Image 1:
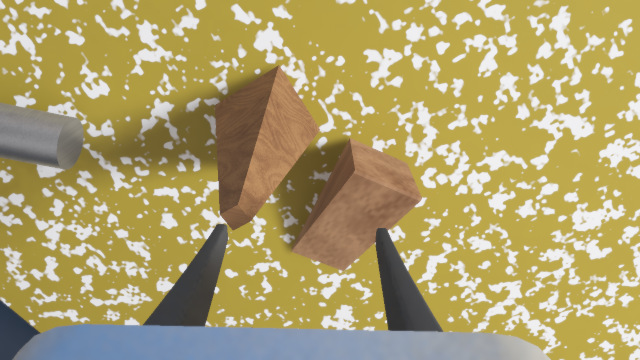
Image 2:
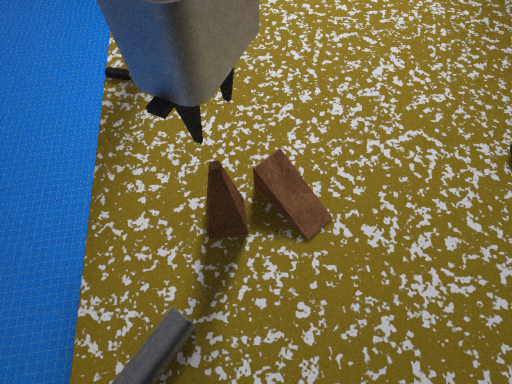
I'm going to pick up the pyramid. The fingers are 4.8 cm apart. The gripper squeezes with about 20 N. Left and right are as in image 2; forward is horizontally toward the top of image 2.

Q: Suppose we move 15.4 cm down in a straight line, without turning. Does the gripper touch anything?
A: Yes
